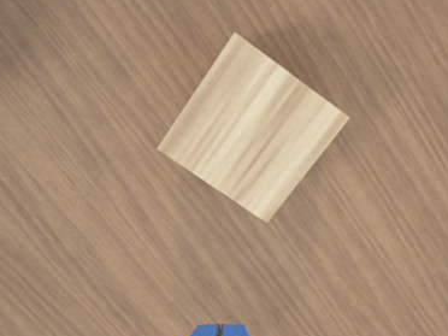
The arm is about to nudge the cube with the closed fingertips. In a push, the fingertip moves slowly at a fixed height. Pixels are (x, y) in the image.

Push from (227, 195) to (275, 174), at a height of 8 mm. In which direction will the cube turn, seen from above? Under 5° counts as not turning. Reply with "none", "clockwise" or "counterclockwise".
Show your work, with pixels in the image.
In the image, it goes mostly right.
The center of mass is at (252, 122). Projected to the push's height, it's at (253, 116).
The push's line passes below the center of mass.
Pushing right, below the center of mass, turns it counterclockwise.
Answer: counterclockwise
